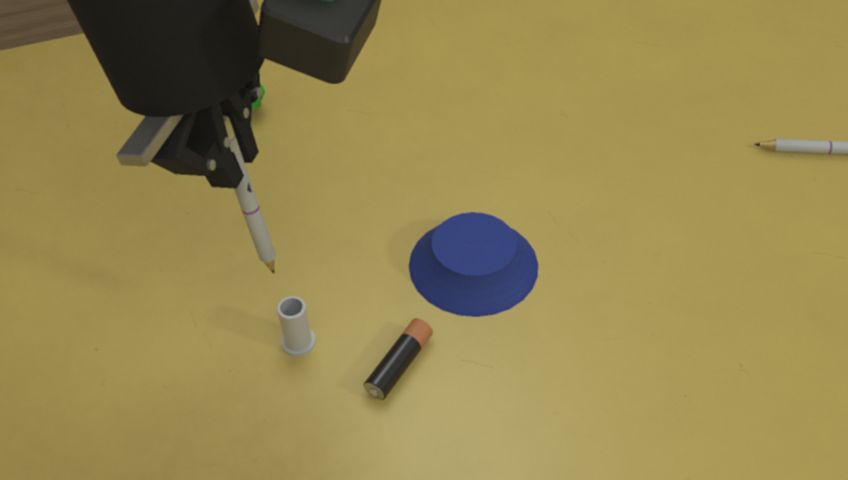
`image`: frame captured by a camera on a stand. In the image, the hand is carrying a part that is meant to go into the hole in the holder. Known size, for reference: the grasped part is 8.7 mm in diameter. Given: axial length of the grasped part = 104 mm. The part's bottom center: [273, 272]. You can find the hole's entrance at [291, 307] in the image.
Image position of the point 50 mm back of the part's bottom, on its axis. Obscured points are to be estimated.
[249, 206]

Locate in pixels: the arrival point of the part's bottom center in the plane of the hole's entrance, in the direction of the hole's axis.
[280, 304]

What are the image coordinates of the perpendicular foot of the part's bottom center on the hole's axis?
[284, 275]

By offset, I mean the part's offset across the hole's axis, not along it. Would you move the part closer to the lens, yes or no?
Yes

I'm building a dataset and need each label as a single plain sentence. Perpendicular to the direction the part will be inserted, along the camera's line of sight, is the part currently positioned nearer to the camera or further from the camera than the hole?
It is positioned further from the camera.

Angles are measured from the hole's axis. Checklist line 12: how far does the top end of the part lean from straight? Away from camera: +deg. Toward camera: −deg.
2.3°

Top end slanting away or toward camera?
away

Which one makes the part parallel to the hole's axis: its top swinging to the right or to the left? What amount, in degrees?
right, 4.9°

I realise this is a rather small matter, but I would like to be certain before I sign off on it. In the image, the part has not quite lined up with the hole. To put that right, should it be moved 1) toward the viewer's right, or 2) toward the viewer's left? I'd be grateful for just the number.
1

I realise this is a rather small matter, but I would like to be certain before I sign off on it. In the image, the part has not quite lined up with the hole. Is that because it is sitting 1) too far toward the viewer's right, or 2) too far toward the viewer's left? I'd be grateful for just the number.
2
